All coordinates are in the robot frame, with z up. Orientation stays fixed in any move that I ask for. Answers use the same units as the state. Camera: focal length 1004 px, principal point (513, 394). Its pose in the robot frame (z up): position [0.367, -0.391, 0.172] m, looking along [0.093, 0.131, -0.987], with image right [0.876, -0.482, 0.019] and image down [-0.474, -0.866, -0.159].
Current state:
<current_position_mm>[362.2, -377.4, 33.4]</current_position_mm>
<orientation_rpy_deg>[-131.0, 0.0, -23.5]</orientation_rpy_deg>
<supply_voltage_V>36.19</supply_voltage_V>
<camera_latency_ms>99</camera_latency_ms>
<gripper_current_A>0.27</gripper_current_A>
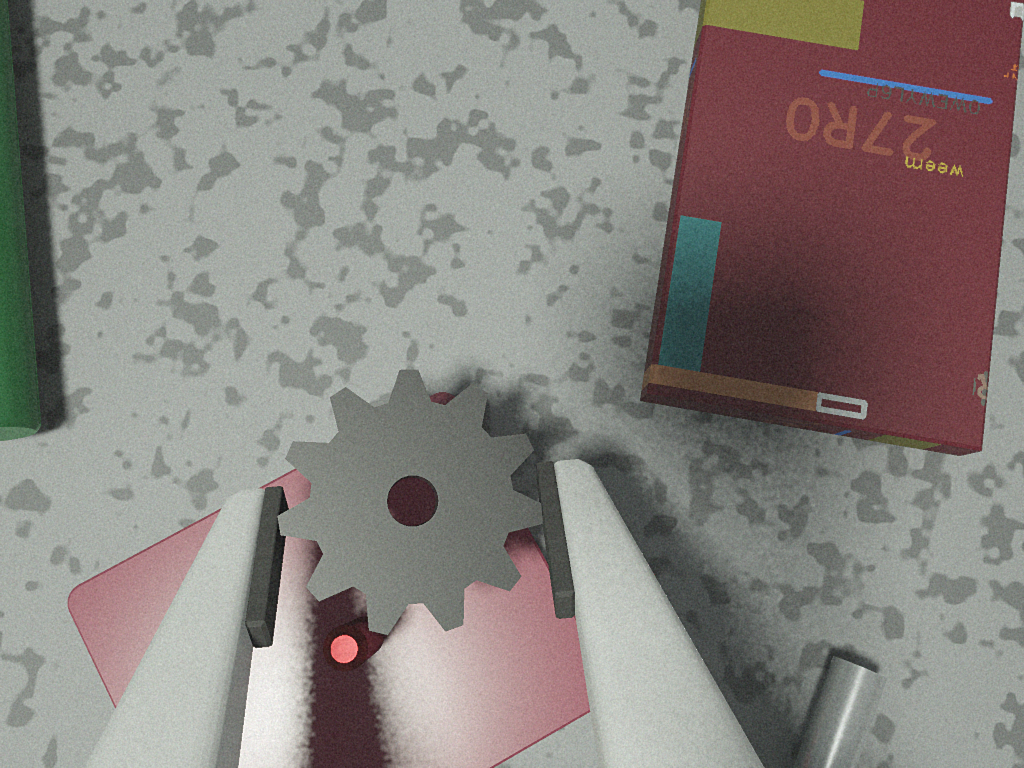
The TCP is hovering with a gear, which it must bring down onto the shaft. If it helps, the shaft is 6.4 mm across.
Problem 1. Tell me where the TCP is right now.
[362.2, -377.4, 33.4]
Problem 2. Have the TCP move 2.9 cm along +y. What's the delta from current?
[0.0, 29.0, 0.0]
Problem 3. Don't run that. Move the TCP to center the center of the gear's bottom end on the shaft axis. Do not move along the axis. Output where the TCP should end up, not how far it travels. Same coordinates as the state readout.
[344.2, -390.7, 33.4]
